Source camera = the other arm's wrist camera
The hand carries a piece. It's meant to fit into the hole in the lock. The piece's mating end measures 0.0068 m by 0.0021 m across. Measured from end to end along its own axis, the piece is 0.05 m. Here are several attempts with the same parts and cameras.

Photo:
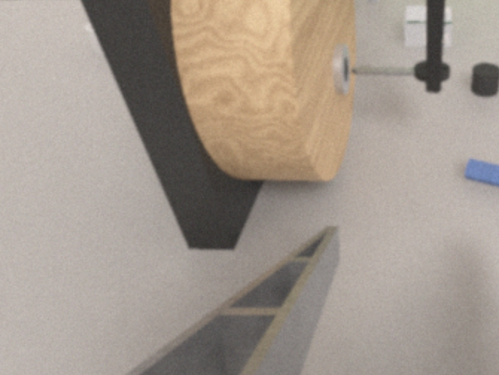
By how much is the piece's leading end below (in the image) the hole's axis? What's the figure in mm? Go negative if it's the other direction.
0
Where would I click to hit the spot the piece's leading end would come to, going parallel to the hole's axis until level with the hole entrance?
(346, 69)

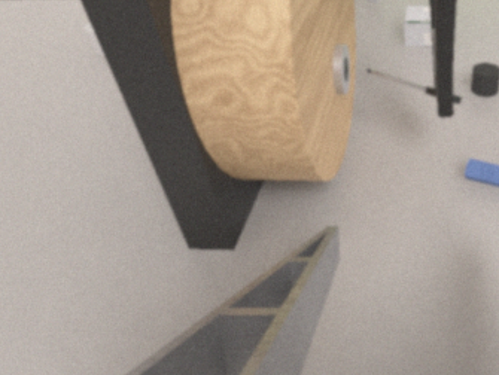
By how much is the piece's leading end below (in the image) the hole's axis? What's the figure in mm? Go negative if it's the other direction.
0
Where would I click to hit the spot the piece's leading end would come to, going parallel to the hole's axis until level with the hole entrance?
(346, 69)

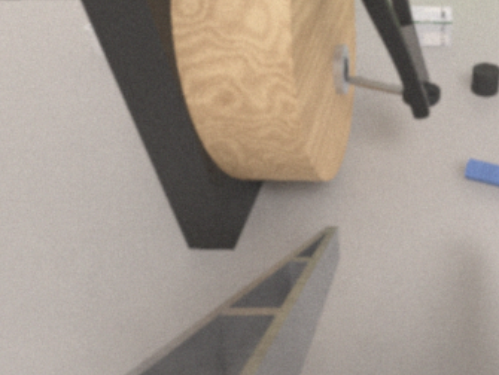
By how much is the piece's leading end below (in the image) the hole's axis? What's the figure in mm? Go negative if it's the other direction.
4
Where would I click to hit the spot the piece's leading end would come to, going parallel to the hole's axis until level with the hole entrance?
(346, 78)

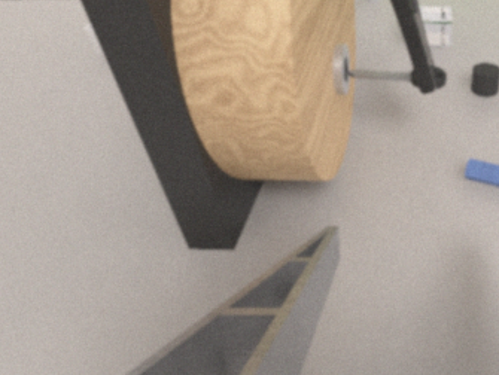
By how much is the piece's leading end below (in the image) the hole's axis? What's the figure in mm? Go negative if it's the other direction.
2
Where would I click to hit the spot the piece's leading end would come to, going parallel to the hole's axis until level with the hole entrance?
(346, 72)

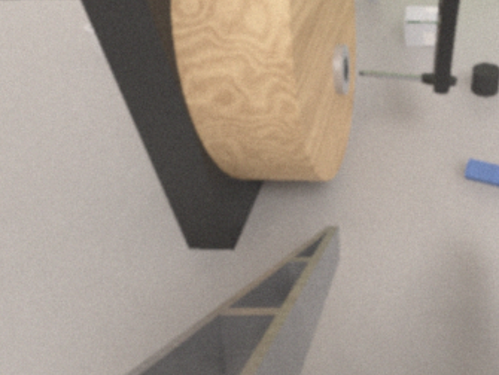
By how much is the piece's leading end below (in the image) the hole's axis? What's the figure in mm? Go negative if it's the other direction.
2
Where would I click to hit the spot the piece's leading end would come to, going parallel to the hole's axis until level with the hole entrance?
(346, 72)

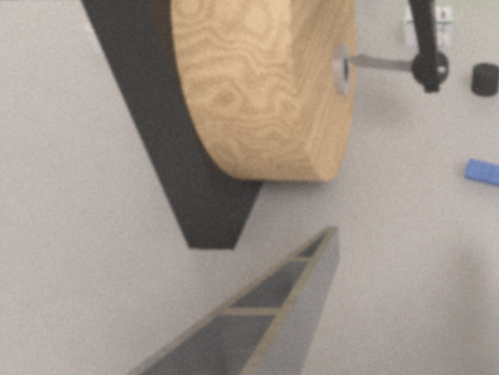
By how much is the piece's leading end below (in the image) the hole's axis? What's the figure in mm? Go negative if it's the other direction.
-6
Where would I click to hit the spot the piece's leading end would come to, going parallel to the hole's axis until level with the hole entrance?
(344, 58)

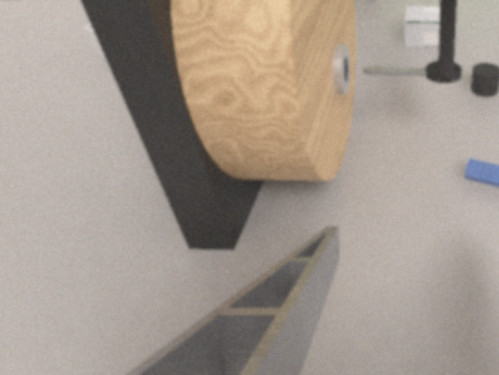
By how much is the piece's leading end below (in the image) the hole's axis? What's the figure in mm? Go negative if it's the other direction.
0
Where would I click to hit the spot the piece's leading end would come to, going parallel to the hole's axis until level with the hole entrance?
(346, 69)

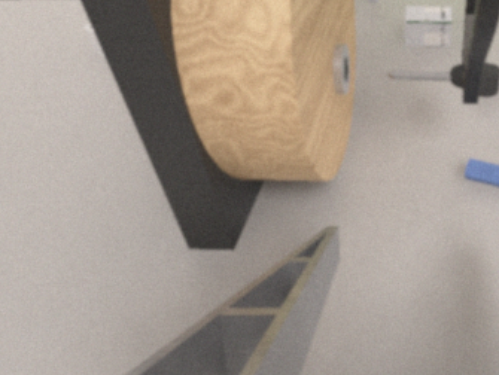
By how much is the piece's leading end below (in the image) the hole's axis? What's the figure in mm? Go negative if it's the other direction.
2
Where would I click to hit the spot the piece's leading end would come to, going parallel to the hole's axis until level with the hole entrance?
(346, 72)
